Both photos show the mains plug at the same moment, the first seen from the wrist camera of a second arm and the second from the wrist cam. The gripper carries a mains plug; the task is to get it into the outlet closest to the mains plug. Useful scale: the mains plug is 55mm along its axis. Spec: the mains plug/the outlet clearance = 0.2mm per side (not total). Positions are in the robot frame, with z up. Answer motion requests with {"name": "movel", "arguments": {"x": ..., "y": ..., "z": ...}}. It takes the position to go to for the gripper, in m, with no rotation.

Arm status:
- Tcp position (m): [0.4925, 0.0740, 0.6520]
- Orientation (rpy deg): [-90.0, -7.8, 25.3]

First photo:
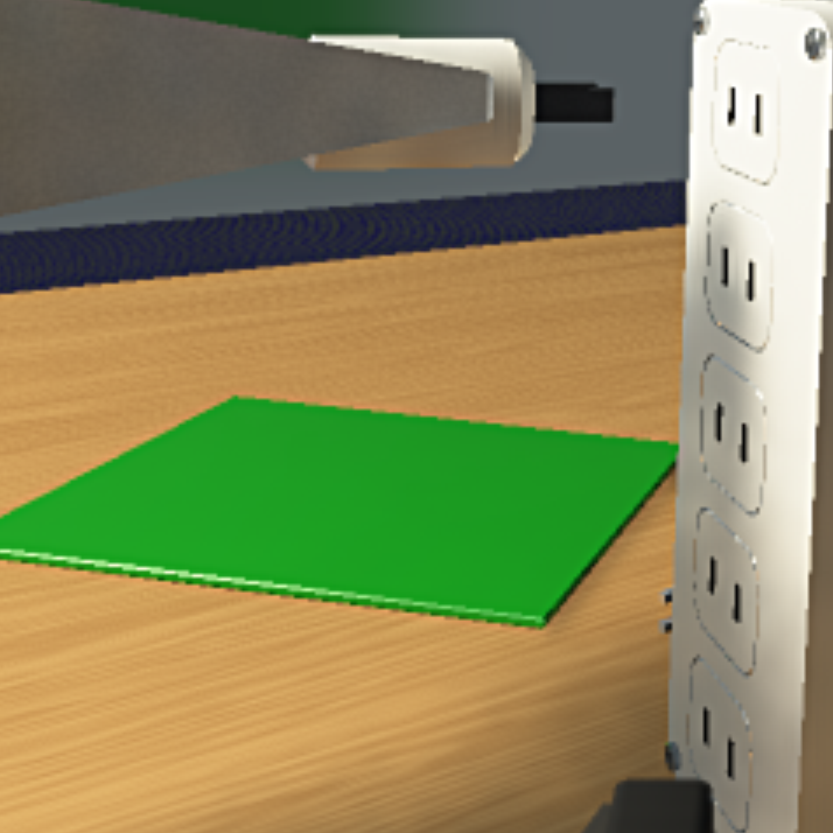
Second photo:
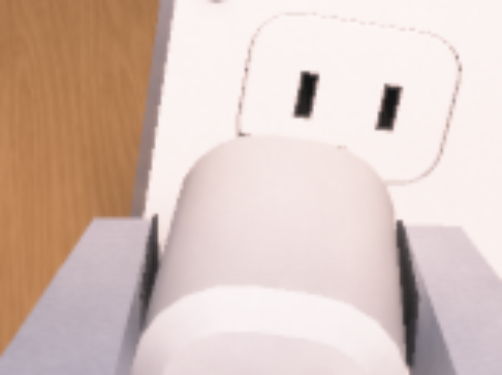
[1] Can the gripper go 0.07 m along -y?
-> {"name": "movel", "arguments": {"x": 0.4925, "y": 0.0040, "z": 0.6520}}
